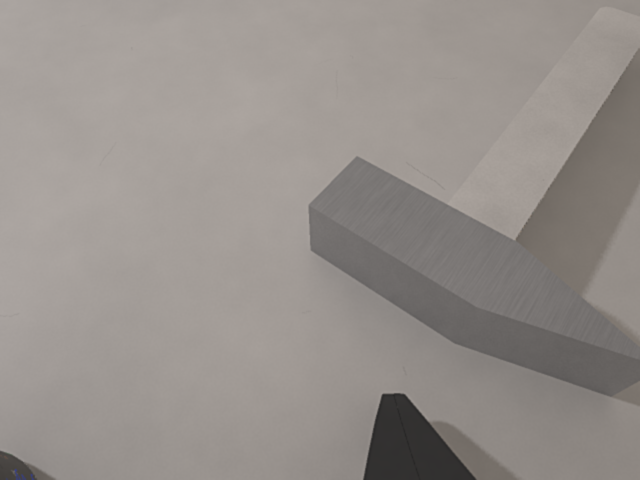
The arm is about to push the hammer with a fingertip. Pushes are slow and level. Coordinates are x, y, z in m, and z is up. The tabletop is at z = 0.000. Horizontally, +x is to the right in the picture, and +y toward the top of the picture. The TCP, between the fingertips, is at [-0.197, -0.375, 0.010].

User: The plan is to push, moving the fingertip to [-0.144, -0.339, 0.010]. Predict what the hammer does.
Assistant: It slides, and turns counterclockwise by about 20° (seen from above).

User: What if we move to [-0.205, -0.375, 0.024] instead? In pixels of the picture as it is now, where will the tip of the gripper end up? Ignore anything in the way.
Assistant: [371, 389]

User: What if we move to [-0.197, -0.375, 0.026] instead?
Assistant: [398, 386]
